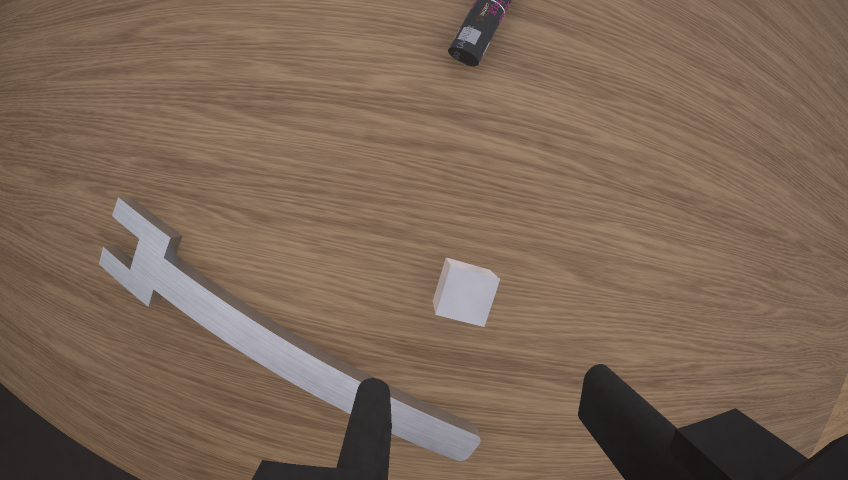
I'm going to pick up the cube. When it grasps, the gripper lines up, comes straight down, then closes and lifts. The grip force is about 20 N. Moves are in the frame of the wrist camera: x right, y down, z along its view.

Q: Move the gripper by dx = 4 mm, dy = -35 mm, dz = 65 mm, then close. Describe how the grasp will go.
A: It's held firmly, and lifts cleanly.

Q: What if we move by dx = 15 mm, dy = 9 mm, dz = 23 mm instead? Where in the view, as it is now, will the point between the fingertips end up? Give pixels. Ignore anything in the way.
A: (519, 397)

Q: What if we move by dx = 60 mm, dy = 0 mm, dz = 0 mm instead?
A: (660, 382)

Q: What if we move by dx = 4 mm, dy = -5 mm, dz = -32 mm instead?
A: (533, 443)

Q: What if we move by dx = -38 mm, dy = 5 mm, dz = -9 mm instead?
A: (353, 432)
